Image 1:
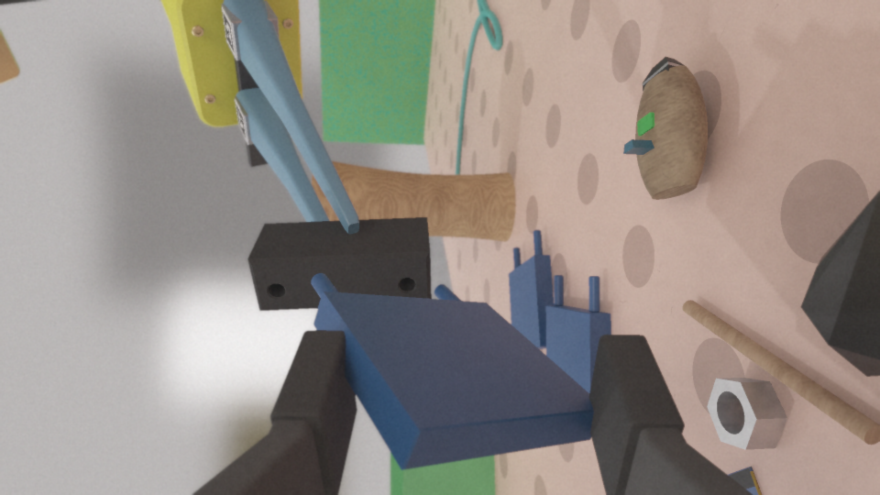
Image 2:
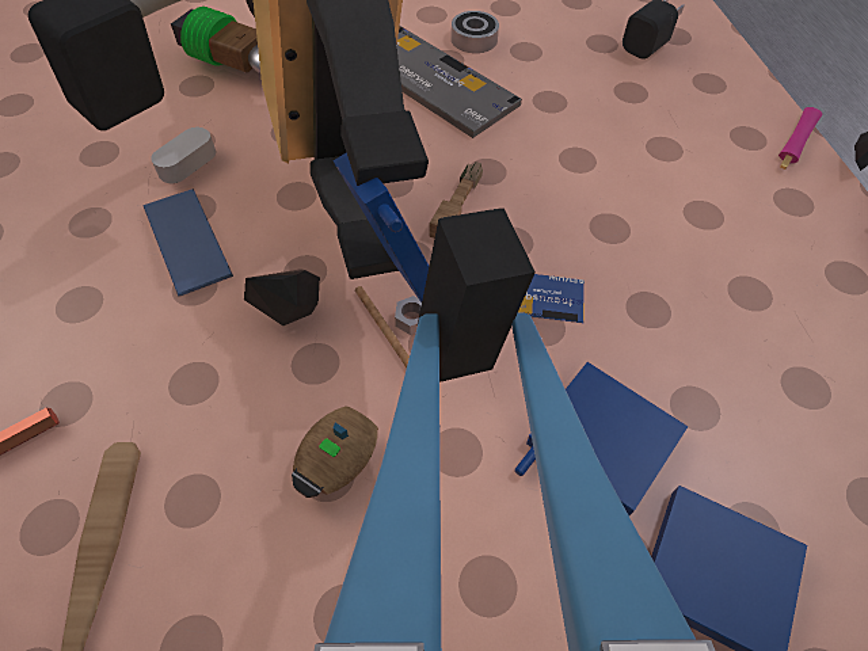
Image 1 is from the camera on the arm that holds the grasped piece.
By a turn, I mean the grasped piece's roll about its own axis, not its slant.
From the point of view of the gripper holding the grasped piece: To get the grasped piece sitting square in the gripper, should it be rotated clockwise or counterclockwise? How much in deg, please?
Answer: counterclockwise, 24 degrees
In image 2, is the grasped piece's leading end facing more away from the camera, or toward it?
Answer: toward
